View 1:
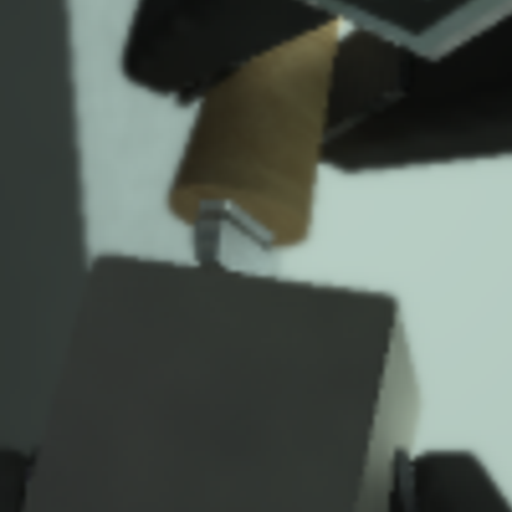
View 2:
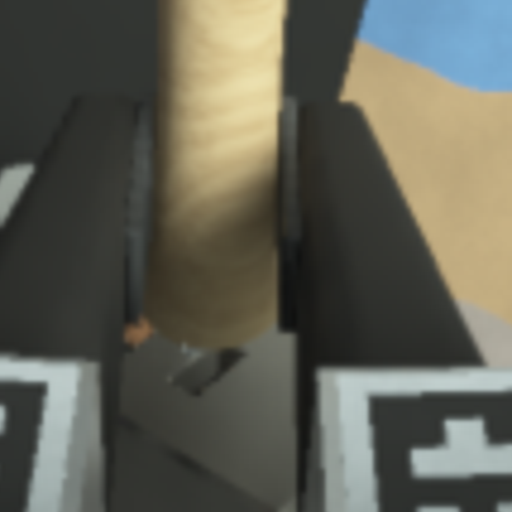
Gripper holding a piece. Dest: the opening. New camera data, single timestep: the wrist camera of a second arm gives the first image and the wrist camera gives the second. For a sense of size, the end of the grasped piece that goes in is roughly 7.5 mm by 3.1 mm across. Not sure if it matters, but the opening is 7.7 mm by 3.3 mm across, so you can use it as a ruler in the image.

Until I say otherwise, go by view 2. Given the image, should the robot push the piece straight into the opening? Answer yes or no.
No. Twist the piece 22 degrees counterclockwise, as seen from its tail end. Then push it straight in.
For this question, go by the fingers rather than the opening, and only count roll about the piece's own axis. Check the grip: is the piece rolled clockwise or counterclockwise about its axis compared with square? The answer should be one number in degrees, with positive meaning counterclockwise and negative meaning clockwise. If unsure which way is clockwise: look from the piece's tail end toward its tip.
30
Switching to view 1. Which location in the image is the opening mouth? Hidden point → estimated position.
(214, 310)
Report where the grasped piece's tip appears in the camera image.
(224, 274)
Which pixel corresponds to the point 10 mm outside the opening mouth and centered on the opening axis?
(241, 205)
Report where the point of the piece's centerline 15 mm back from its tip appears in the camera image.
(260, 121)
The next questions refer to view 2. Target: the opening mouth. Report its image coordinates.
(208, 365)
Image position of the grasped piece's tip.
(209, 341)
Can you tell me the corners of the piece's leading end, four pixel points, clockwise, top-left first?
(177, 343), (229, 324), (241, 339), (189, 358)
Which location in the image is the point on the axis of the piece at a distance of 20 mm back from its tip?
(215, 180)
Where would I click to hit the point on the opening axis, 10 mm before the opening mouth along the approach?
(211, 292)
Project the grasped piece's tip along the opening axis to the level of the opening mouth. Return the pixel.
(208, 365)
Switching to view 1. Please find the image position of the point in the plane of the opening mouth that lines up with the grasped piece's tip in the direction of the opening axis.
(214, 310)
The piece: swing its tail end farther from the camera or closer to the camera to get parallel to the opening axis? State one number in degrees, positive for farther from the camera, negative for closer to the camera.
0
